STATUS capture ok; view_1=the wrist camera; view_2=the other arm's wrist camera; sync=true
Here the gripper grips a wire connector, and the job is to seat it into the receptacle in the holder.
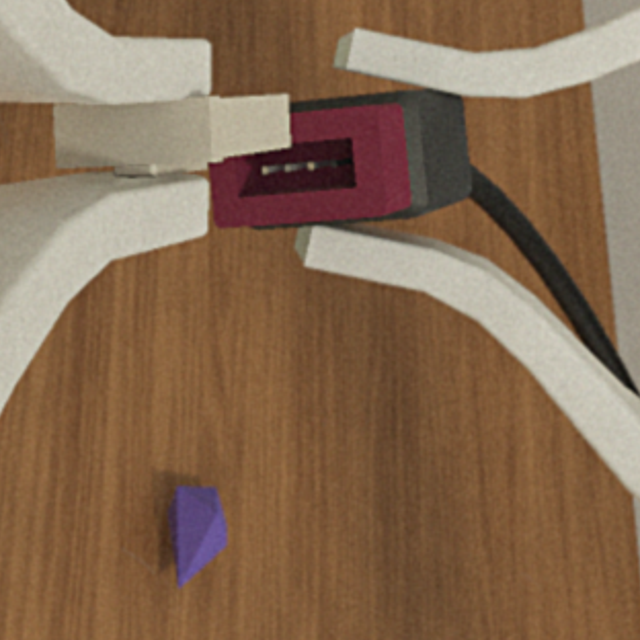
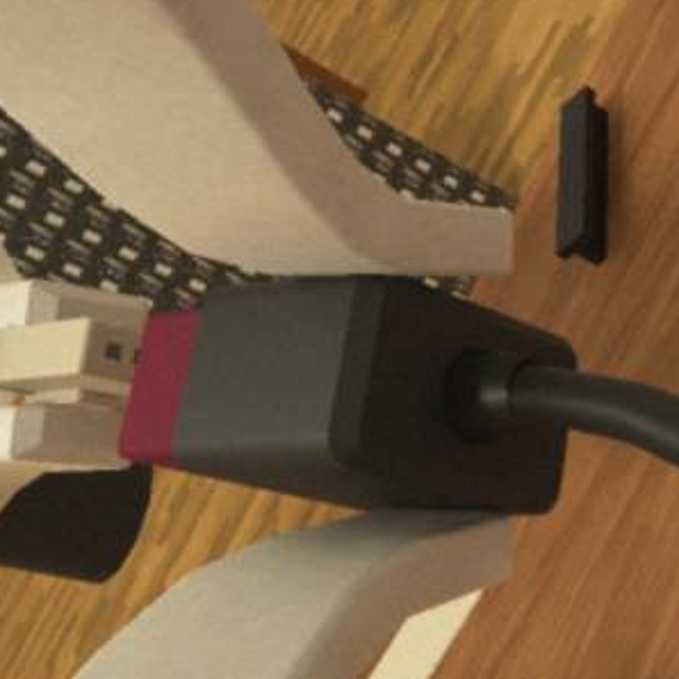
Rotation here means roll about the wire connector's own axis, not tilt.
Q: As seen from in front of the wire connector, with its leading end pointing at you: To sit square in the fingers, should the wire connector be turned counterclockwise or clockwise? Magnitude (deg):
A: Counterclockwise, 4.3°
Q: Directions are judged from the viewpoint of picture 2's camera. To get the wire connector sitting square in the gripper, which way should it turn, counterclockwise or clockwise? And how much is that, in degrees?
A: Counterclockwise, 4.3°
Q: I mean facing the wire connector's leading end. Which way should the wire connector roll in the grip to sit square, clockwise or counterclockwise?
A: Counterclockwise
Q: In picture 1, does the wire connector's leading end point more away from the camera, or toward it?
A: Away
